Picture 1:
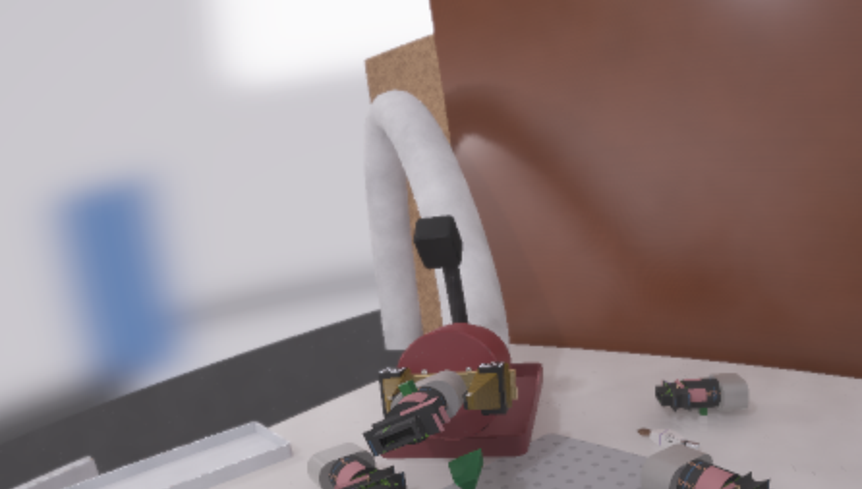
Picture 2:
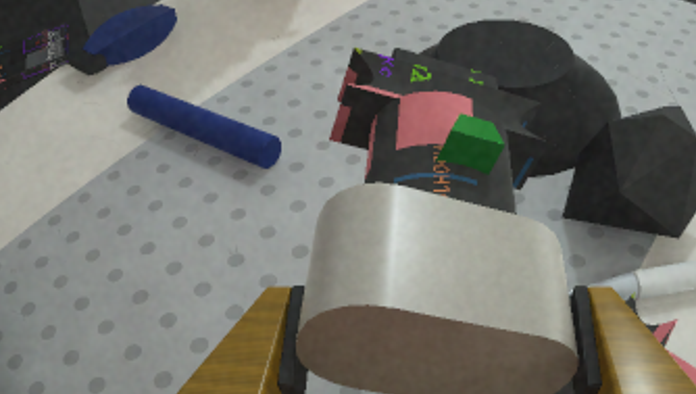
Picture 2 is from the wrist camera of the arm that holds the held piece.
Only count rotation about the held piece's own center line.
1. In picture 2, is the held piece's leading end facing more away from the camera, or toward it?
Away
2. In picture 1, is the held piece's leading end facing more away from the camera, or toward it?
Toward
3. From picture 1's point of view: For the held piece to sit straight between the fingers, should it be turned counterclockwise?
No
